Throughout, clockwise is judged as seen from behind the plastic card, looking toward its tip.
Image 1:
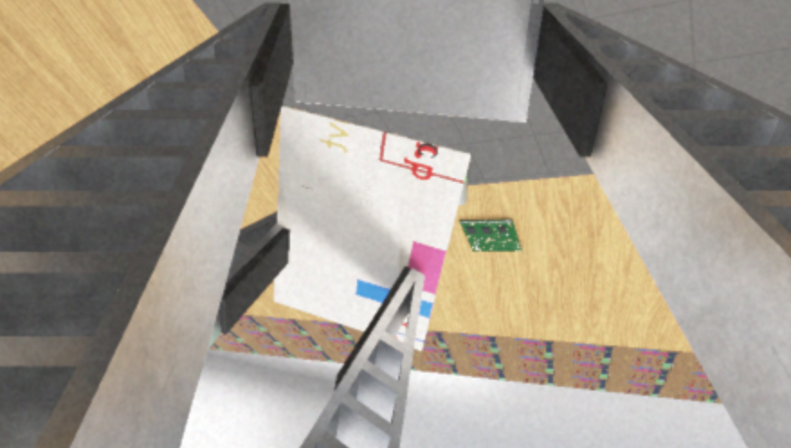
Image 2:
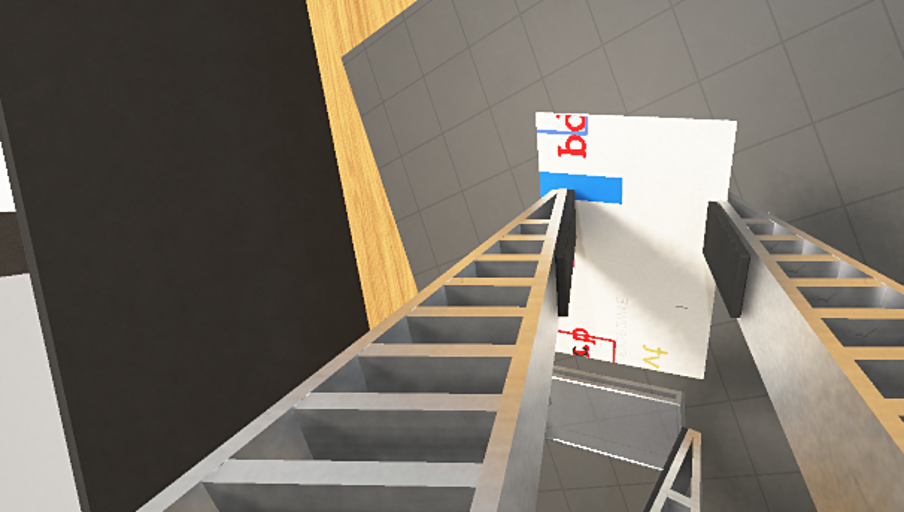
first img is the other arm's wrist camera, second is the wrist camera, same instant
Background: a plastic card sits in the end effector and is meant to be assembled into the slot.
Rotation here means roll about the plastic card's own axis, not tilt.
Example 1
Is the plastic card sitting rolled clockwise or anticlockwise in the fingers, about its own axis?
Clockwise

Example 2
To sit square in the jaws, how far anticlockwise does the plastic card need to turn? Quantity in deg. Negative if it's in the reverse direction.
14
